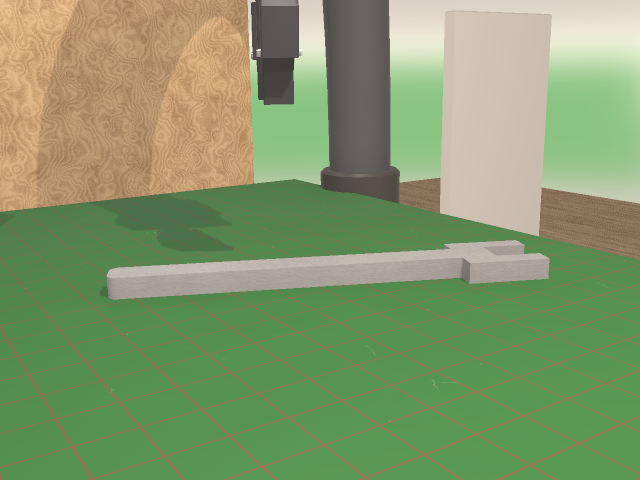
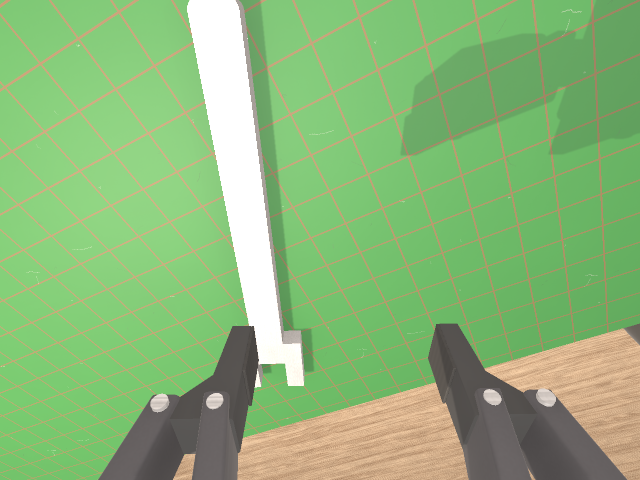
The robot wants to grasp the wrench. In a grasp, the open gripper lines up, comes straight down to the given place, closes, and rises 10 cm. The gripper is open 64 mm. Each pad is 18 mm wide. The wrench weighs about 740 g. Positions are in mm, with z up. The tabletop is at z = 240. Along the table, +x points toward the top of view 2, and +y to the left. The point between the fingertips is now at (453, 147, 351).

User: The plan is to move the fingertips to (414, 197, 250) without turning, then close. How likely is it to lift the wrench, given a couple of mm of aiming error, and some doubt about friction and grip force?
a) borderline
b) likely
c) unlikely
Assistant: b
